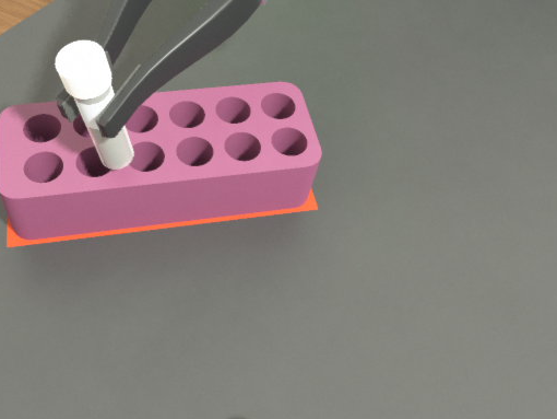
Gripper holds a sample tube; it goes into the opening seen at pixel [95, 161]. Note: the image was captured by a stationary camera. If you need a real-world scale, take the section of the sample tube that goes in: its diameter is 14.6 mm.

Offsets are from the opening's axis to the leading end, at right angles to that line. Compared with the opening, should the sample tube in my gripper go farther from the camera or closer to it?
It should go farther from the camera.

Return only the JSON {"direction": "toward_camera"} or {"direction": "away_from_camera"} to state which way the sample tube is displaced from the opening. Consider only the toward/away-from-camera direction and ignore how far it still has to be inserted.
{"direction": "toward_camera"}

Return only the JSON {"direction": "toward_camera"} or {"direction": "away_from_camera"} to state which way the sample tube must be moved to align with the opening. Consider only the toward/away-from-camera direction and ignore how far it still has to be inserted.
{"direction": "away_from_camera"}

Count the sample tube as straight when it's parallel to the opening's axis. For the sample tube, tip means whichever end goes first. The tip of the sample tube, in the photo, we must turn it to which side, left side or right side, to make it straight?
left

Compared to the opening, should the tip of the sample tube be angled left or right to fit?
Left.

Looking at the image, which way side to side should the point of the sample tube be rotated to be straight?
Left

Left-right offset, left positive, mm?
-9.9 mm

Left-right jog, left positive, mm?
9.9 mm

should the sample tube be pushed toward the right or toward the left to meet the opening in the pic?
toward the left

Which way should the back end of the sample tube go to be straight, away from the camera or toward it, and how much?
Away from the camera, 4 degrees.
